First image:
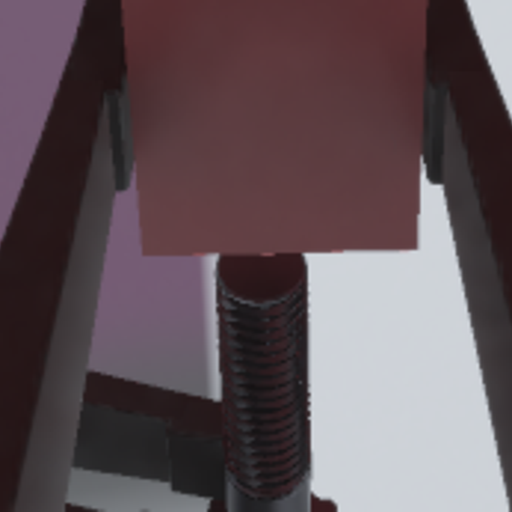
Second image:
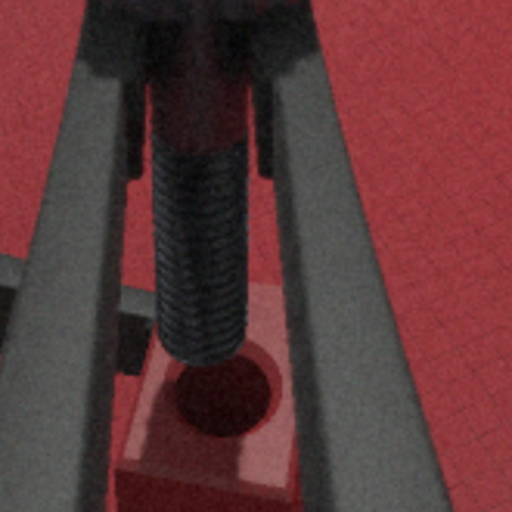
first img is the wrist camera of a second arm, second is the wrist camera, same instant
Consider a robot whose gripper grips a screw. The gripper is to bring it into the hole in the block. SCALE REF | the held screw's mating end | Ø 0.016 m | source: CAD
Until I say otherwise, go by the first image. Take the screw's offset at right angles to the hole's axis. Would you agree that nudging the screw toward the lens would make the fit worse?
Yes
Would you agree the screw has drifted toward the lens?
Yes
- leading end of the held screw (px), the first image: [261, 264]
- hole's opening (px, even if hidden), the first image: [258, 192]
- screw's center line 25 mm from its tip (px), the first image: [264, 376]
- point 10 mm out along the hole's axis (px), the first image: [260, 239]
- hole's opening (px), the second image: [222, 384]
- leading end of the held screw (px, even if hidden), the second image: [202, 330]
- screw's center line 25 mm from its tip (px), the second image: [200, 218]
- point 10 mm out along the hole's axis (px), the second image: [222, 342]
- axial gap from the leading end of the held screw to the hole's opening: 12 mm
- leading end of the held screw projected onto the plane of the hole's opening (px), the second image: [202, 380]
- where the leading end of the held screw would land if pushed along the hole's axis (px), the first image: [259, 207]
